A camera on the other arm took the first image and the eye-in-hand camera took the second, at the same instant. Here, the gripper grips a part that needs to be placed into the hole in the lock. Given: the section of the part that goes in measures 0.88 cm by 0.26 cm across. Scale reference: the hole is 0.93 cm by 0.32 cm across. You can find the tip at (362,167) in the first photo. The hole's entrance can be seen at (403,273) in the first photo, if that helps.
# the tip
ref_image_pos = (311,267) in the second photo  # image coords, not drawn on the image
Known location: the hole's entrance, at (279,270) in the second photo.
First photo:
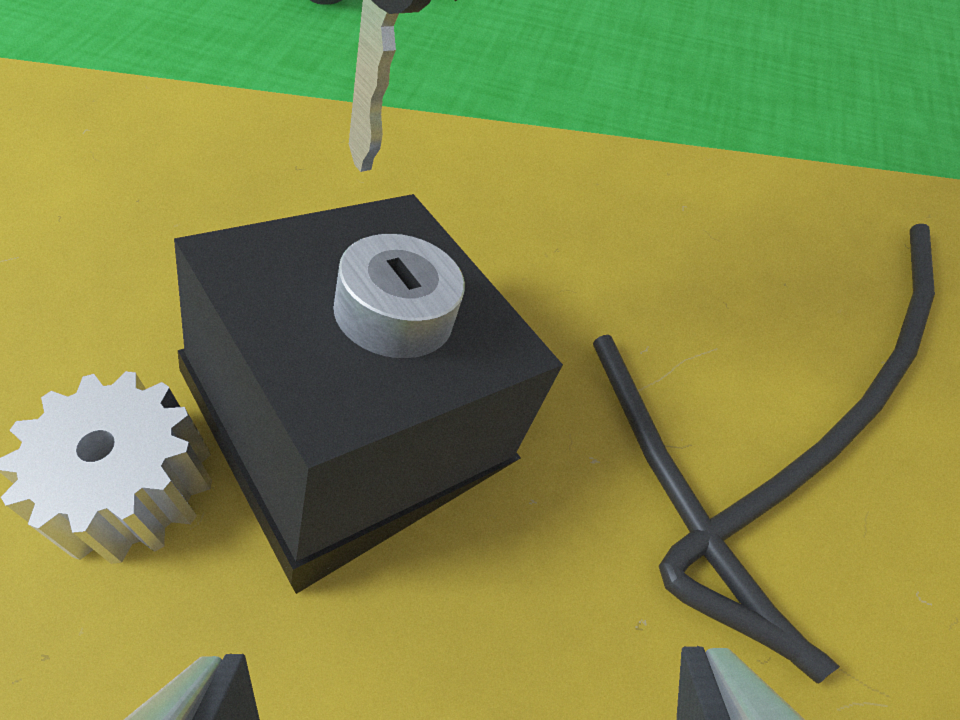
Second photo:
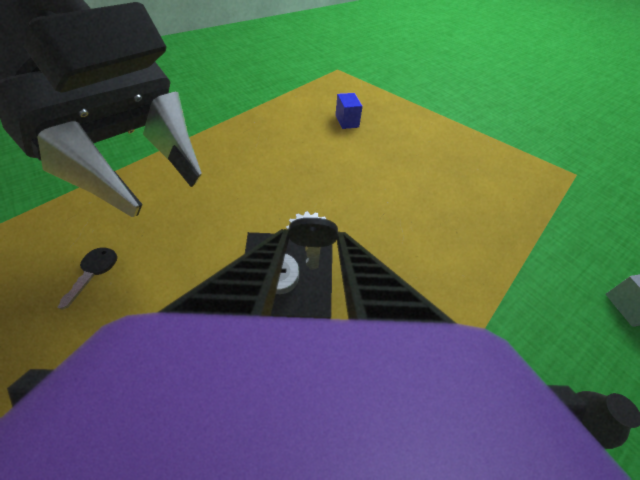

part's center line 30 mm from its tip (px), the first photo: (380,21)
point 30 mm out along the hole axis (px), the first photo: (433,144)
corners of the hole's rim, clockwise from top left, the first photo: (385,260), (398,257), (422,286), (408,290)
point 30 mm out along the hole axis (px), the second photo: (275,252)
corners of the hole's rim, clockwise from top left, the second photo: (272,268), (286,268), (286,273), (272,272)
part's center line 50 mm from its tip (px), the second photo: (313,229)
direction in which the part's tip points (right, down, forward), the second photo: [-0.05, 0.47, 0.88]
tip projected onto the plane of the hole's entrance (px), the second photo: (311,273)
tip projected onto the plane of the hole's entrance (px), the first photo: (356,209)
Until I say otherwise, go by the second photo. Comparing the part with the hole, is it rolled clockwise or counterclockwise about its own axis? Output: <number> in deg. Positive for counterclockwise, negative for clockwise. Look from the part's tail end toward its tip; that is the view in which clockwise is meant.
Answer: 0
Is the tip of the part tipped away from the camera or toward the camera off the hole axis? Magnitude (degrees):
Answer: toward, 2°
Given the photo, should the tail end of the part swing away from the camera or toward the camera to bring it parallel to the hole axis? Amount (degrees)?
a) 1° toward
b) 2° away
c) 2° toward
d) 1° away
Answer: c
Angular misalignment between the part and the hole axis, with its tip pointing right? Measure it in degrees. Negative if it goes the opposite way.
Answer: 0
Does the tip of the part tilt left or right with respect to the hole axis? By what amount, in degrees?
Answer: 0°
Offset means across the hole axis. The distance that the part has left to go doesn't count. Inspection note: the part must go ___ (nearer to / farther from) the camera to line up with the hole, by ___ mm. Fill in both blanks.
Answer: Farther from, 3.9 mm
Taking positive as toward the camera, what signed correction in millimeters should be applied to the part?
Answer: -3.9 mm
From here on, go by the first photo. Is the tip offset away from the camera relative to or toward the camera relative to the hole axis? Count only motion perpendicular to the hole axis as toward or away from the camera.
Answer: away
